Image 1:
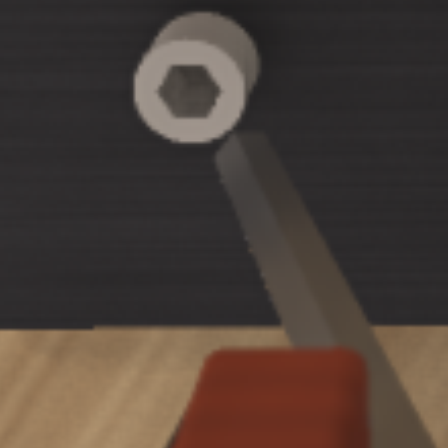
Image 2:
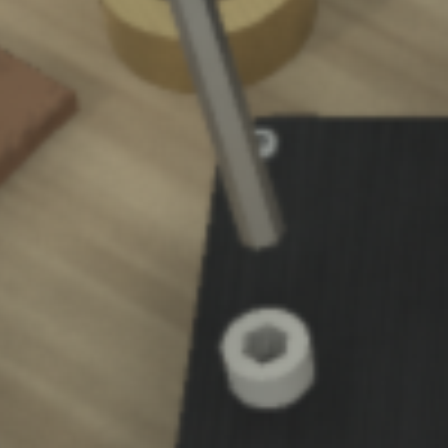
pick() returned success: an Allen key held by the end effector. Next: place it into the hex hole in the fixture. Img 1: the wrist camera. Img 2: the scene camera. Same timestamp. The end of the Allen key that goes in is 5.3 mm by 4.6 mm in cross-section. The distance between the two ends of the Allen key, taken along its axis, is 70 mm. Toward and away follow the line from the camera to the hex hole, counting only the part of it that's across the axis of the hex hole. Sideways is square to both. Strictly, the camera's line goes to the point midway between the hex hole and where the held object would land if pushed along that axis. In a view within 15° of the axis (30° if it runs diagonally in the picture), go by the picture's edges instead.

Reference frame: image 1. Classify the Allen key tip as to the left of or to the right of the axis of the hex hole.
Right
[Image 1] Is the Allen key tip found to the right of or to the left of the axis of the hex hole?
Right
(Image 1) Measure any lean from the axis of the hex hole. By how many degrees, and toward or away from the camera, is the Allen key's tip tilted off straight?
18 degrees, away from the camera.
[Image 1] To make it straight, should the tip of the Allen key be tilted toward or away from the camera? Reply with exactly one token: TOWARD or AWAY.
TOWARD
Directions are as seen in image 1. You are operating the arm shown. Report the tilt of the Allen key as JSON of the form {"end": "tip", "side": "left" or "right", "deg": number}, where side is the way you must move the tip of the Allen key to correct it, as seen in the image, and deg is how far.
{"end": "tip", "side": "right", "deg": 13}
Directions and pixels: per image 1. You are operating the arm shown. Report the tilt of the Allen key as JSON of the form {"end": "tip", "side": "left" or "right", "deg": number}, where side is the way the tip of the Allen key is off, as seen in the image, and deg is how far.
{"end": "tip", "side": "left", "deg": 13}
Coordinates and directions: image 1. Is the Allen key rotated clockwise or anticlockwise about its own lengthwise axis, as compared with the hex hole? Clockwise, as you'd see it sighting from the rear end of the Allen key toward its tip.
Clockwise
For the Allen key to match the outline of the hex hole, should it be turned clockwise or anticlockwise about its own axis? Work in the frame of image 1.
Anticlockwise
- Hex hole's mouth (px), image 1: [189, 91]
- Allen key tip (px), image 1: [244, 158]
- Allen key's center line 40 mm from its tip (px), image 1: [338, 355]
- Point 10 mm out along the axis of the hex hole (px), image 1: [161, 144]
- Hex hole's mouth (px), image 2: [265, 344]
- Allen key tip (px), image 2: [264, 238]
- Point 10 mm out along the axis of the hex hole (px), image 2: [255, 296]
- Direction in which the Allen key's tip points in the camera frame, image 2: [0.17, 0.85, 0.51]
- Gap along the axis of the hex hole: 11.5 mm
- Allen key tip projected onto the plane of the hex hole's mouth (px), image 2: [275, 293]
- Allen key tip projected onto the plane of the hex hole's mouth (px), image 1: [269, 95]
